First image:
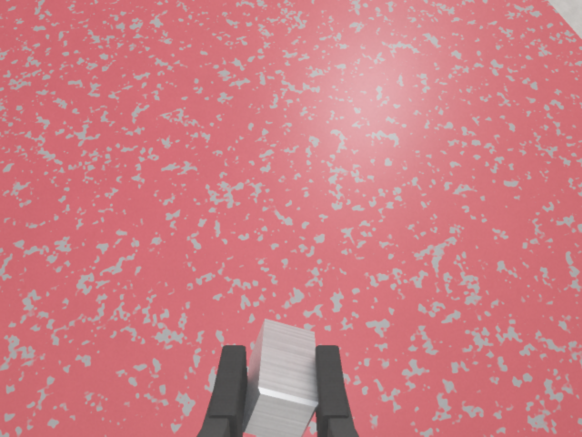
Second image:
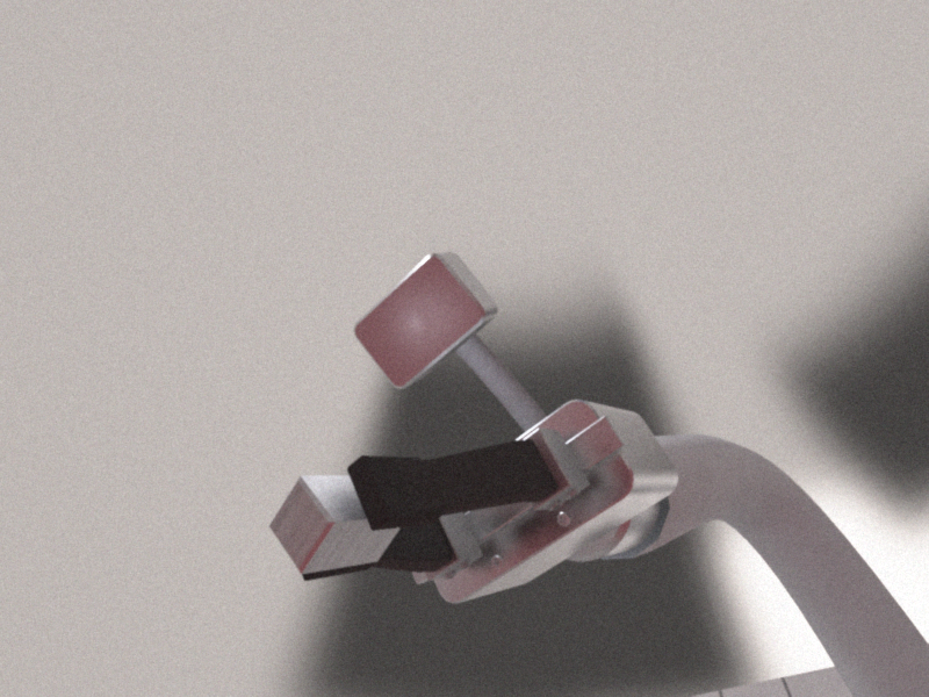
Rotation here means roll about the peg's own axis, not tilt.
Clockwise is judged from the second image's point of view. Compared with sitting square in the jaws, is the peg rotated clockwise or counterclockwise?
Counterclockwise
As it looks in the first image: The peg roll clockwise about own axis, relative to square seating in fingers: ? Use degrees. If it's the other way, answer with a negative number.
+19
